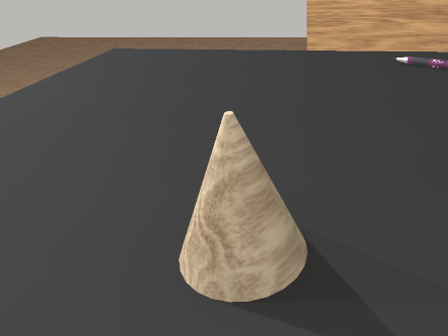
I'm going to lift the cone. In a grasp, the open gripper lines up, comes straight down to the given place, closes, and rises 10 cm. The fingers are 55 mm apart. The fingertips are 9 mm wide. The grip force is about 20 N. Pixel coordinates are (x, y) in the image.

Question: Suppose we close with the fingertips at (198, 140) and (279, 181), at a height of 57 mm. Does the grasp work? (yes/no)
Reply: yes
